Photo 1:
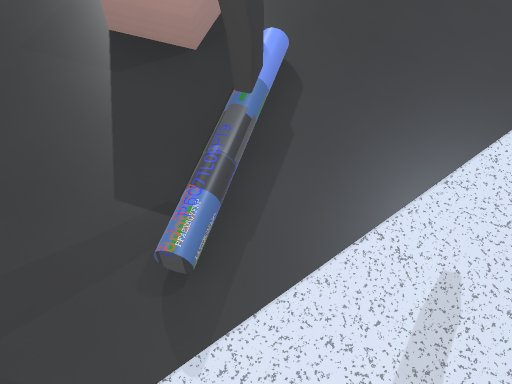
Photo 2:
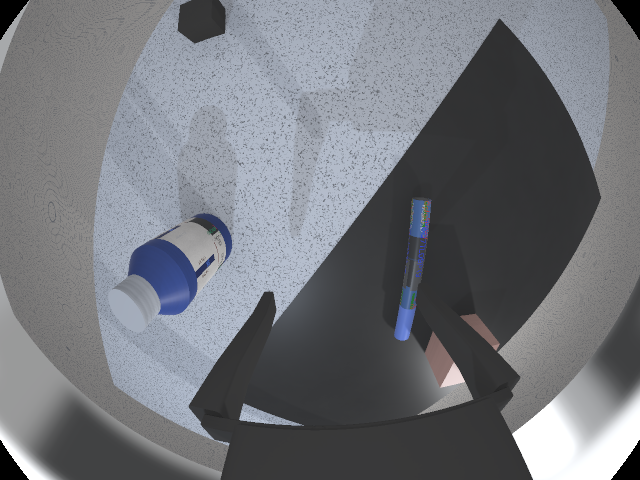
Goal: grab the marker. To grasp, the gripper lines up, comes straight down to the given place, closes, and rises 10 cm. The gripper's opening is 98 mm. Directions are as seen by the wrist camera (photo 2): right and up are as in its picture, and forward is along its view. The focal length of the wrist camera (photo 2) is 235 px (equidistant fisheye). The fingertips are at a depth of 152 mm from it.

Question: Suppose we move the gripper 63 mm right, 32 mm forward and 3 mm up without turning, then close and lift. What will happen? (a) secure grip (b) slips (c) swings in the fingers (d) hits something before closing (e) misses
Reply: e

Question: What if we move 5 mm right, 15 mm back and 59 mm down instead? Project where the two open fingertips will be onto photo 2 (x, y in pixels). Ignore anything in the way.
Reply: [282, 386] and [421, 375]

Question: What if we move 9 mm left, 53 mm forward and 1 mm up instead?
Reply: [275, 285] and [384, 280]

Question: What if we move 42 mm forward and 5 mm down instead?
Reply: [284, 295] and [397, 289]
